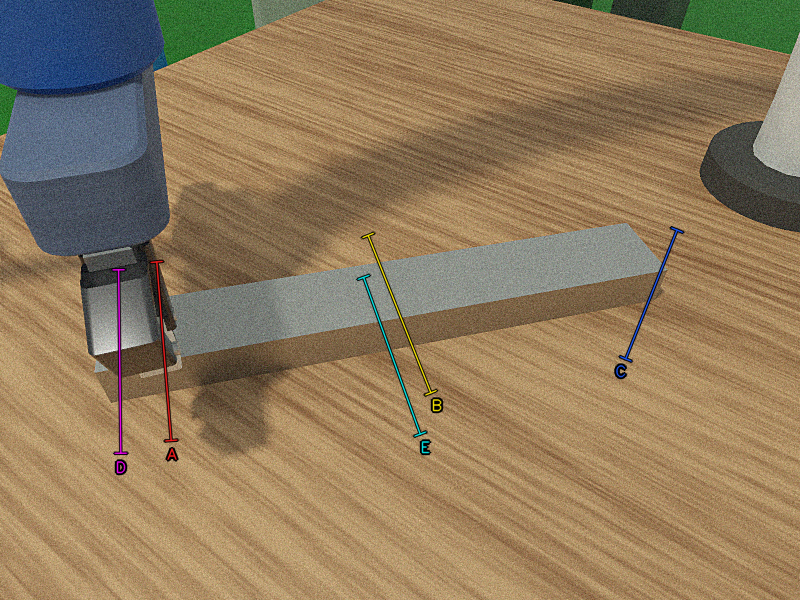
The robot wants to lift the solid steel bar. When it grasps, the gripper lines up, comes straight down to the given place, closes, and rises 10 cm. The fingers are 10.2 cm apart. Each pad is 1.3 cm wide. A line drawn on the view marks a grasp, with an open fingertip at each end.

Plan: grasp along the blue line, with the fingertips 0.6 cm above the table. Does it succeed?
No.
